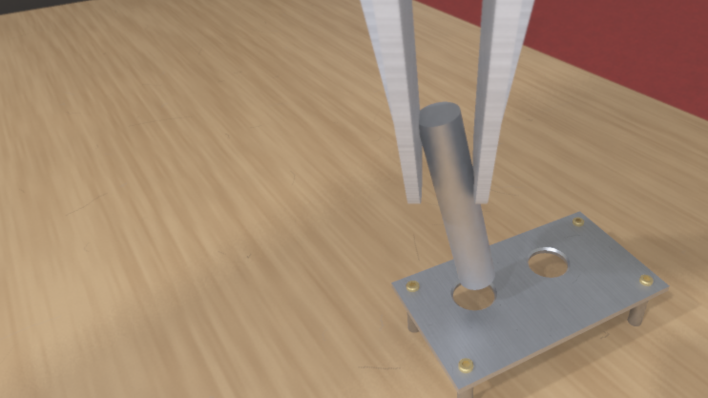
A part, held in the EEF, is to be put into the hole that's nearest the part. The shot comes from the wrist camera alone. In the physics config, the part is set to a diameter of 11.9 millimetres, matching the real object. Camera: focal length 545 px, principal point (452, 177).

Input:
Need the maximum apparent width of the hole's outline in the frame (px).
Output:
42
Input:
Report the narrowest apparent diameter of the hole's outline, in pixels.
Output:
31
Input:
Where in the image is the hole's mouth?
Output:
(473, 292)
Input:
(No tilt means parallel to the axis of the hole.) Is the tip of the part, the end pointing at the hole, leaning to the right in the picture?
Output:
Yes
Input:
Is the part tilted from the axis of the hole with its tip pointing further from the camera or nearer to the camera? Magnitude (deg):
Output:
3.6° further
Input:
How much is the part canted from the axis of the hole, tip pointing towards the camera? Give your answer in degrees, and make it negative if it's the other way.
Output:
-3.6
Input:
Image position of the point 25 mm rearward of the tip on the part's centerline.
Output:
(463, 218)
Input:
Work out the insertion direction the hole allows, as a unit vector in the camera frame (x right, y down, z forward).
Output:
[0.00, 0.82, 0.57]
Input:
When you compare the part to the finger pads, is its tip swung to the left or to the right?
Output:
right
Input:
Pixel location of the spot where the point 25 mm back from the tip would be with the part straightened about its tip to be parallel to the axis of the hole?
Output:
(479, 215)
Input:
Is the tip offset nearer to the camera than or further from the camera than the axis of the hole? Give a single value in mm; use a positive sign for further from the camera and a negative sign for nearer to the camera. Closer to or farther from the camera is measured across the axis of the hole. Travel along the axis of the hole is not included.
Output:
-1.5
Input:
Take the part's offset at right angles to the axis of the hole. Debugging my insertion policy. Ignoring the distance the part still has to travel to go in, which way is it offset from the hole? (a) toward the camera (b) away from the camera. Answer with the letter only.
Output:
a
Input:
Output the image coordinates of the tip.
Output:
(477, 275)
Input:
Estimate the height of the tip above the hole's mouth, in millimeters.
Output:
9.5
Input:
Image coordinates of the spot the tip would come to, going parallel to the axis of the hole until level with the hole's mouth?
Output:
(476, 296)
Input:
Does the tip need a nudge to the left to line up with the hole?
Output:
yes
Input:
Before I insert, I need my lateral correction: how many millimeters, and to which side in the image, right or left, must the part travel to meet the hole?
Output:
0.8 mm, left
